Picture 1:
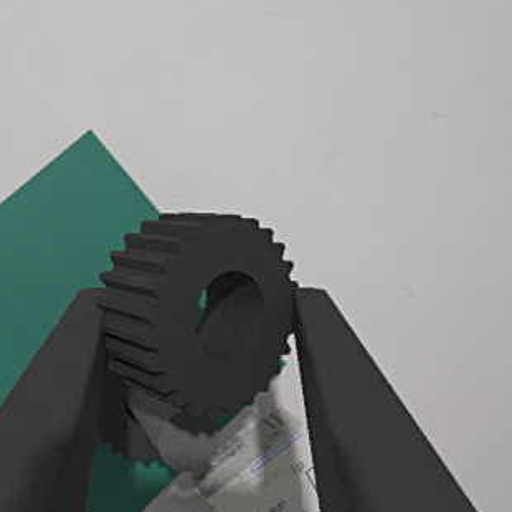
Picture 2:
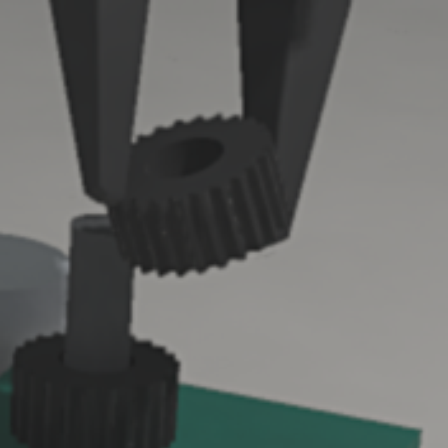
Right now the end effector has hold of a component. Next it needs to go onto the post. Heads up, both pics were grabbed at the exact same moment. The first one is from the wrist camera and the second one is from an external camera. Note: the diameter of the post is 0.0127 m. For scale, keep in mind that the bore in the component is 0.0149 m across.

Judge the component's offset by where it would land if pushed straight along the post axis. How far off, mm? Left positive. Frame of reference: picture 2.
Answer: -19.1 mm
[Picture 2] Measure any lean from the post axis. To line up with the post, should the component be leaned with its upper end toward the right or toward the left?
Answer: Its upper end should be leaned toward the right.
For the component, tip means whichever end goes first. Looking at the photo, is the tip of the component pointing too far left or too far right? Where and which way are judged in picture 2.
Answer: It's pointing too far right.
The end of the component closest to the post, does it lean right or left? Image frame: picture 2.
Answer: It leans right.
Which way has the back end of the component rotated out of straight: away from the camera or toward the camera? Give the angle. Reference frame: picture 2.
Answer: Toward the camera, 10°
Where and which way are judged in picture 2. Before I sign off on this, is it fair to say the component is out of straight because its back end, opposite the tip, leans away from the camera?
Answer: No
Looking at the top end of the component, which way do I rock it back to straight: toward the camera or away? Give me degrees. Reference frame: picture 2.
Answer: Away from the camera, 10°
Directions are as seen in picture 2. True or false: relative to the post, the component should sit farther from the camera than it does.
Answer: True
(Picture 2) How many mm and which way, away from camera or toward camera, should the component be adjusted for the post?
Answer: 22.5 mm away from the camera.
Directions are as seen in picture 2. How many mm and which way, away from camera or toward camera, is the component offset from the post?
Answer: 22.5 mm toward the camera.
